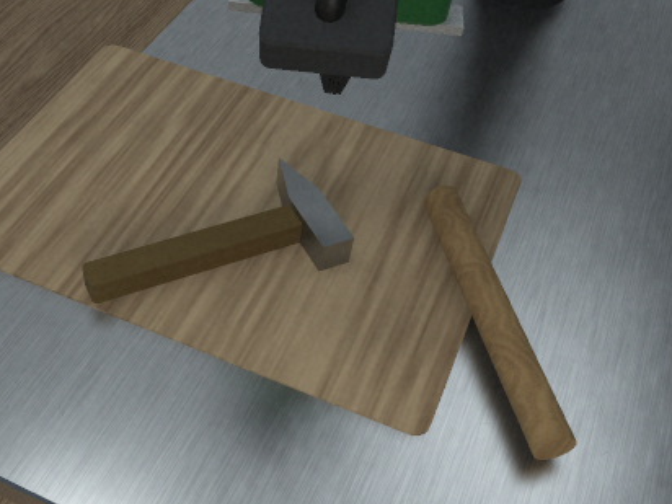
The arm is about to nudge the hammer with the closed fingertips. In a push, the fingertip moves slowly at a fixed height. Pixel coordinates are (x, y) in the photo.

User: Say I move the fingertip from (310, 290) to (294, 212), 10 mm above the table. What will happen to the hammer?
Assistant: It slides, and turns clockwise by about 20° (seen from above).
